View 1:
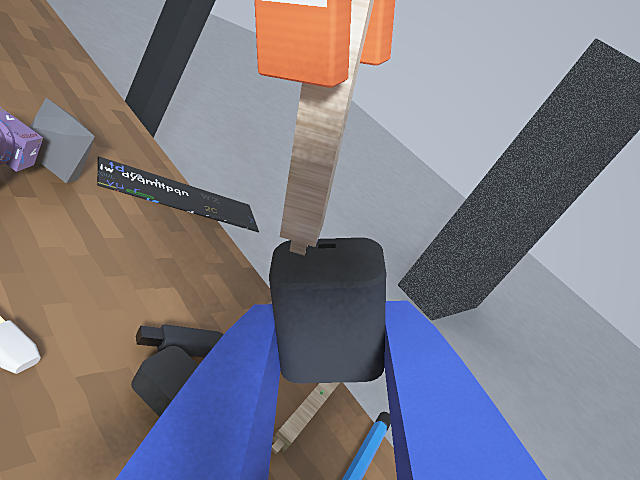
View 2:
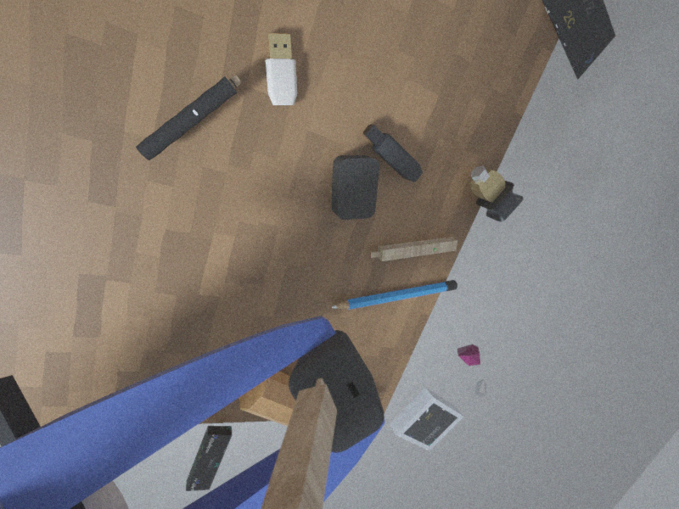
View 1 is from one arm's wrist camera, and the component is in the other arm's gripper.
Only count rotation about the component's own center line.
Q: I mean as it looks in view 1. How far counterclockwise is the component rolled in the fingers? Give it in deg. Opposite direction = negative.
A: 18.8
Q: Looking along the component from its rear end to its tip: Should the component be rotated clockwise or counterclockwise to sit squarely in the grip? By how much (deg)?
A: clockwise, 18.8 deg
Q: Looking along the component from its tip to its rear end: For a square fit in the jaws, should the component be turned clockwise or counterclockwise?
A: counterclockwise
